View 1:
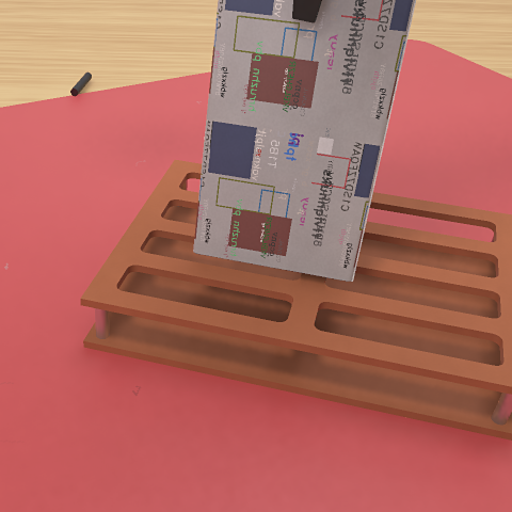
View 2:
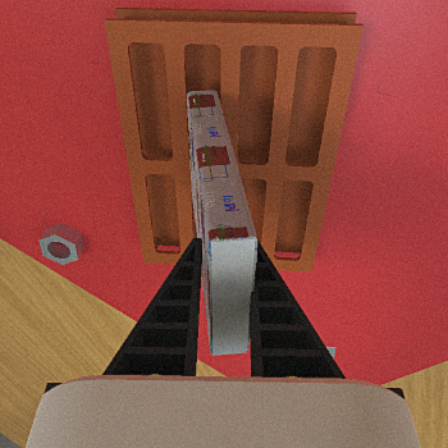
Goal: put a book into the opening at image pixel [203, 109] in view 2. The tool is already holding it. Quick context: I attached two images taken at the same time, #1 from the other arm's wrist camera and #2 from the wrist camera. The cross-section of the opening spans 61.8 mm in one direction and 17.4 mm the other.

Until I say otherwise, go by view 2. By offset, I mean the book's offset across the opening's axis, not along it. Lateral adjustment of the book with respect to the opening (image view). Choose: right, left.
Left
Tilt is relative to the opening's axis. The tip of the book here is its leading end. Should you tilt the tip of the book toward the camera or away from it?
toward
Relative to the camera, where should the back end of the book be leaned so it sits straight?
Away from the camera
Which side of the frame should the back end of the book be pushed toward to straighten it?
Left
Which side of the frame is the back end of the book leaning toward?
Right
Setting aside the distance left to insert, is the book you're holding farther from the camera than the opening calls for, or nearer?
Farther
